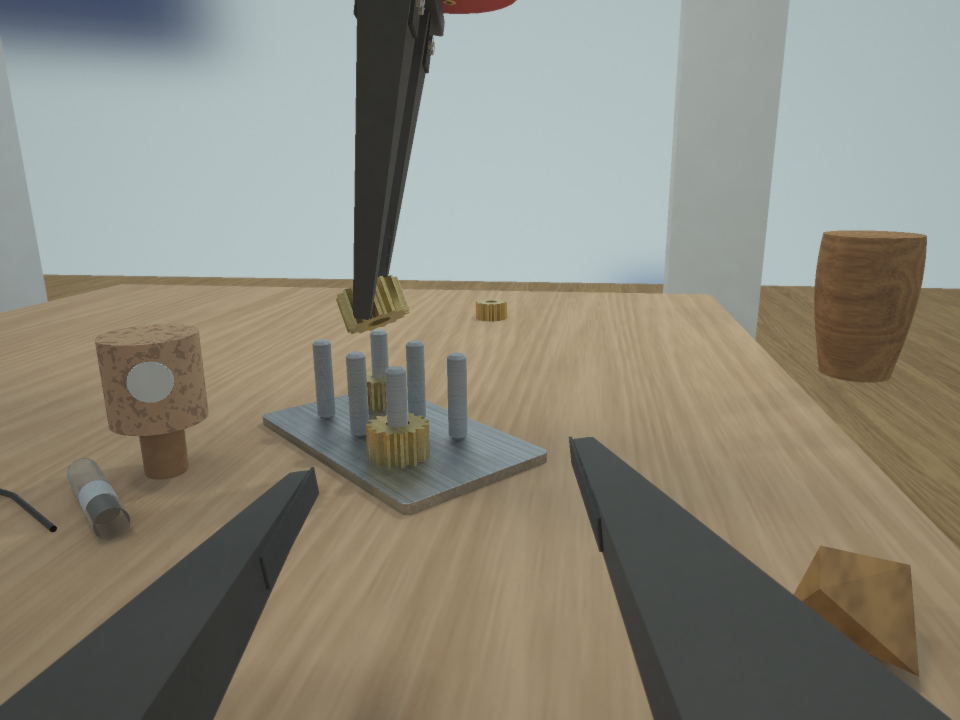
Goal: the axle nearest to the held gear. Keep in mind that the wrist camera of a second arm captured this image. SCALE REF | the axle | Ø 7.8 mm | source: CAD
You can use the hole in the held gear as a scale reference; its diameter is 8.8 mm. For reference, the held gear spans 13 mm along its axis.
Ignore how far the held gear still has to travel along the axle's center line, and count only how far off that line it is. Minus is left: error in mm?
-5.1 mm
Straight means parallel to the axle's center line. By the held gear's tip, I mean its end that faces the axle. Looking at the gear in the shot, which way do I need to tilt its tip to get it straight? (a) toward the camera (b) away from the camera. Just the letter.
b
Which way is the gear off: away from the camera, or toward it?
away
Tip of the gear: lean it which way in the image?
Left
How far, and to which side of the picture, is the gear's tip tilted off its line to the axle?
17° to the right
